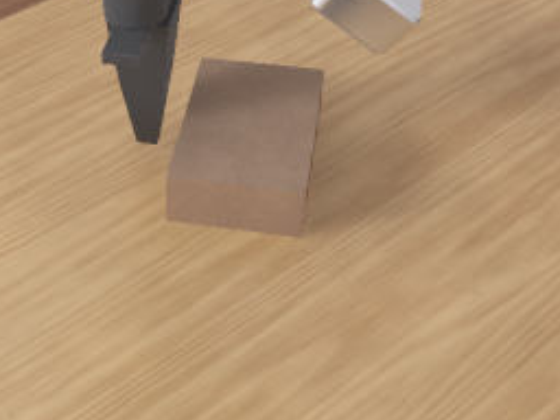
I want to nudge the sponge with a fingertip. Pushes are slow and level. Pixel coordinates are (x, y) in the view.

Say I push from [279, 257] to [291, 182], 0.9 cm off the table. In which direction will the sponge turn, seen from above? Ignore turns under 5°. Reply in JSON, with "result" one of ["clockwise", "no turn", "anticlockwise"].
{"result": "anticlockwise"}
